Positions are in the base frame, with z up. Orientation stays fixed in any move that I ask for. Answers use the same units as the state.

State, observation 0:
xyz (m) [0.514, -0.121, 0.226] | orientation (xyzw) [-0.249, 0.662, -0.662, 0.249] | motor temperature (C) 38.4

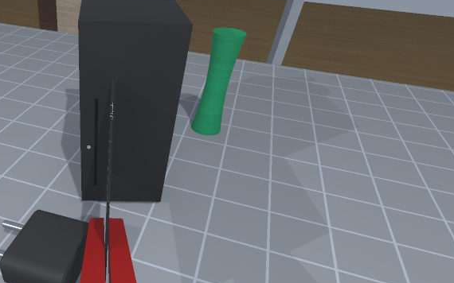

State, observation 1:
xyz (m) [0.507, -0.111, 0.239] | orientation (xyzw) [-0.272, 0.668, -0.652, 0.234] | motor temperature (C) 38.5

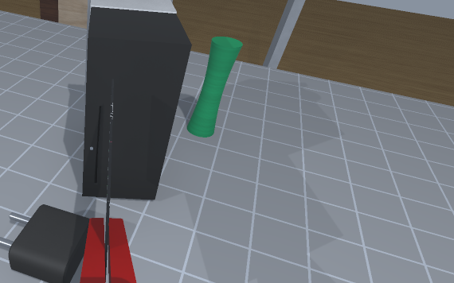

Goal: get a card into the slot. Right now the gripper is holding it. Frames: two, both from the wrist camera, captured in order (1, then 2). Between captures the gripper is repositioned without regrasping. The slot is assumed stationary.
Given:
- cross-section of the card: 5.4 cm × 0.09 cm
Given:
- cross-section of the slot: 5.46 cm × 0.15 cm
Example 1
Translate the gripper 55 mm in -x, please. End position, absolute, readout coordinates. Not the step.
[0.452, -0.111, 0.239]
